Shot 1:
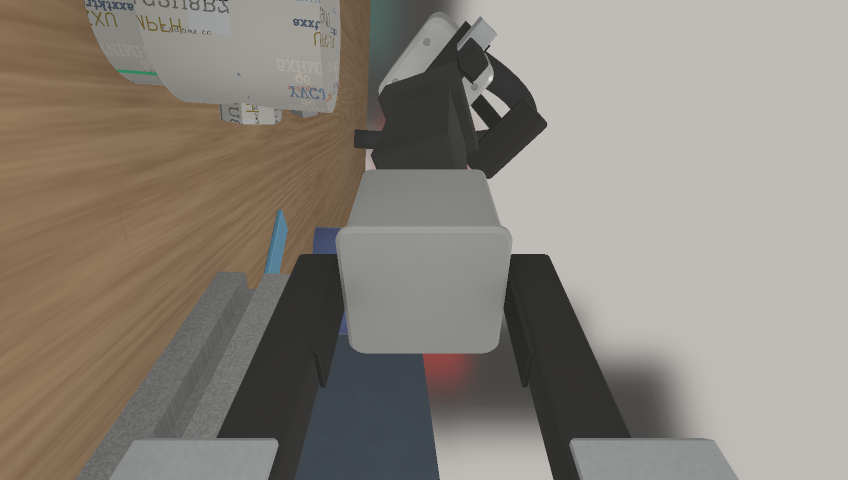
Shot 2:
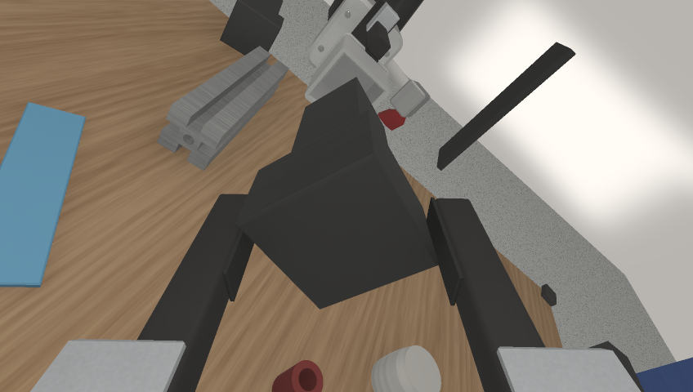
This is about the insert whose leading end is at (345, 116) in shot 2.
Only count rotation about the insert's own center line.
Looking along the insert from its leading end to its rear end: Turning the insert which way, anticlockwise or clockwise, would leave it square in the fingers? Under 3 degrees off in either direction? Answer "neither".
anticlockwise
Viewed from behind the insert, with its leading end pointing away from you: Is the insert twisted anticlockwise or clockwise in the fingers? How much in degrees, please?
31.4 degrees anticlockwise
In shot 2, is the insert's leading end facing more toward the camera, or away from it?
away
